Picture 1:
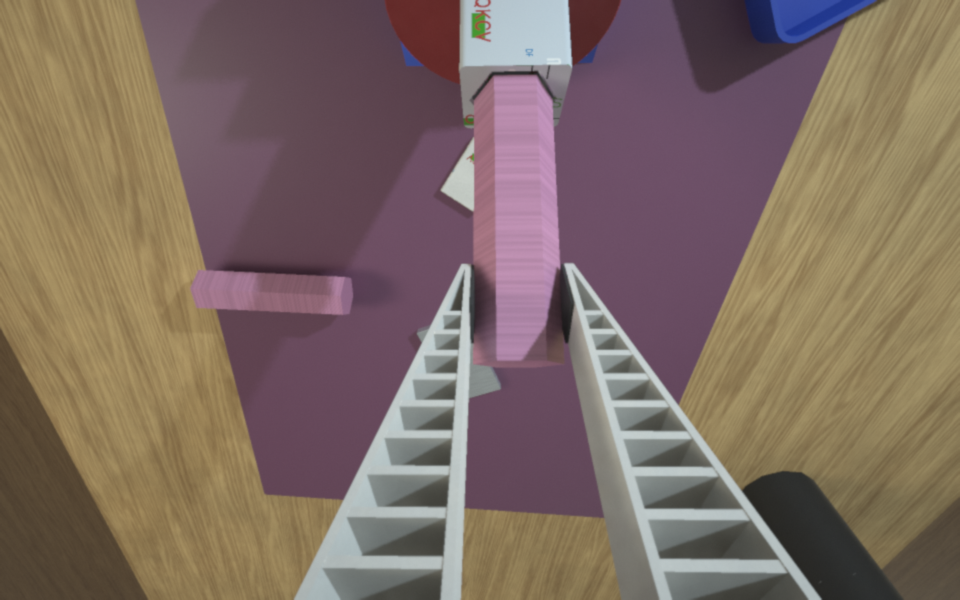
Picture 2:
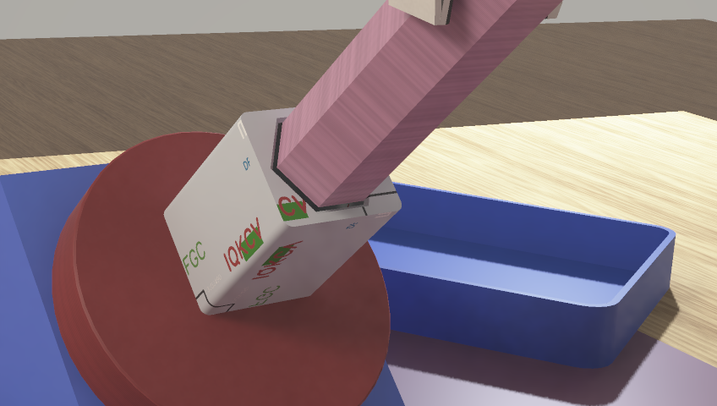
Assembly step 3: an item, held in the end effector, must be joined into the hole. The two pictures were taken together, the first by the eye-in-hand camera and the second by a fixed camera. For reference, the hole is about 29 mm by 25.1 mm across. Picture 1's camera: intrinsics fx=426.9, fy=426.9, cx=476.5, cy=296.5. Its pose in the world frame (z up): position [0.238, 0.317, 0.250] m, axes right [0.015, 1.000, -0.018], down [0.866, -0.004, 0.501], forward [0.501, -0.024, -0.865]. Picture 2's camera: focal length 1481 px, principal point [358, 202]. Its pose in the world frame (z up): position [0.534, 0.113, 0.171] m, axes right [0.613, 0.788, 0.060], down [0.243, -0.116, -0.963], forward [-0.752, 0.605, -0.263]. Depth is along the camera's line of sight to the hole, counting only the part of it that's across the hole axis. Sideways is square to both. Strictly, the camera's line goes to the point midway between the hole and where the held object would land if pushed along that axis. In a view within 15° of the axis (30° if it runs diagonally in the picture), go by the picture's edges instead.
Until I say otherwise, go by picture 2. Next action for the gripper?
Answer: It's lined up and straight, so guide it straight in.
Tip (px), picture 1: [513, 100]
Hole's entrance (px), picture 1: [513, 99]
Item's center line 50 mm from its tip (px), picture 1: [515, 232]
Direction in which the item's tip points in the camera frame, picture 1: [0.00, -0.97, 0.24]
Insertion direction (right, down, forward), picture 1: [0.00, -0.97, 0.24]
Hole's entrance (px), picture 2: [322, 162]
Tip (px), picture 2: [323, 161]
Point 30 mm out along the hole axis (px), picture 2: [383, 95]
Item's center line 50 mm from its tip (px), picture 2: [429, 46]
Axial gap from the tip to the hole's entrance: 0.1 mm
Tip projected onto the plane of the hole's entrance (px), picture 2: [322, 162]
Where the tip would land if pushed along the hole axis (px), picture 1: [513, 99]
